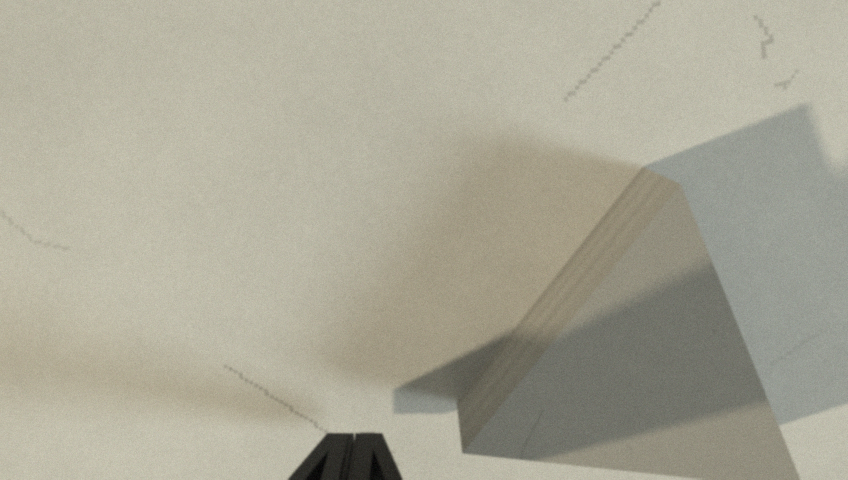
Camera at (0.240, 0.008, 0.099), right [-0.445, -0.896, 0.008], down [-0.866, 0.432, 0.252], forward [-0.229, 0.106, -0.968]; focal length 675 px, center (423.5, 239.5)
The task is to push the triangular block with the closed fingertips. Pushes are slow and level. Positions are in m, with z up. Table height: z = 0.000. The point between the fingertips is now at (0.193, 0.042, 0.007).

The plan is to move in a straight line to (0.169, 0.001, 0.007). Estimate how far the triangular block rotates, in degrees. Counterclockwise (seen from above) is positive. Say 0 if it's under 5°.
0
